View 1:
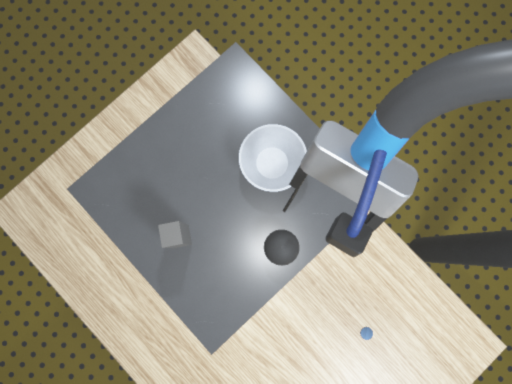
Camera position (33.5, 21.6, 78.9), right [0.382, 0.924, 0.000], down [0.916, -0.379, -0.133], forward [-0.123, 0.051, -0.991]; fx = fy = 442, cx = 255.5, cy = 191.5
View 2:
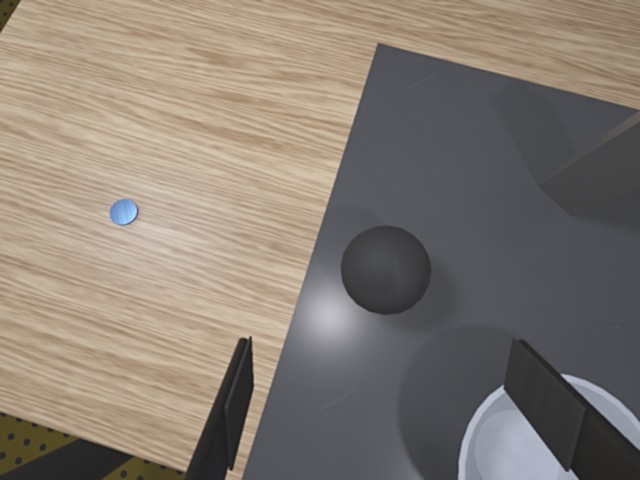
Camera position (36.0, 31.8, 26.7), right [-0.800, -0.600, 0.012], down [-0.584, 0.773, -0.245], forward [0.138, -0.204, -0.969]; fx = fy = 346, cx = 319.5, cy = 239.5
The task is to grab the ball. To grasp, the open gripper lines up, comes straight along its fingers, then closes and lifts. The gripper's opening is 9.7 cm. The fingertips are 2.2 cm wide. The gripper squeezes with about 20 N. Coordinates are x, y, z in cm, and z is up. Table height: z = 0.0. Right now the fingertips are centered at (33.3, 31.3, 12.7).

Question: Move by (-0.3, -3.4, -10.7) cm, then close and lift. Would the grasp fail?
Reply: Yes

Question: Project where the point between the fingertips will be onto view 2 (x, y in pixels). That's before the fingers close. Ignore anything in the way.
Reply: (383, 310)

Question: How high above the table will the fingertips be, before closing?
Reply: 2.0 cm

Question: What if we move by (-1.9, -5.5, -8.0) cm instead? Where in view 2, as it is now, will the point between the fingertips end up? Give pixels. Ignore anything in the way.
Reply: (431, 296)

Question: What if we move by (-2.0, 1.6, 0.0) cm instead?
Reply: (401, 433)

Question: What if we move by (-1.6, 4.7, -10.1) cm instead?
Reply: (330, 426)
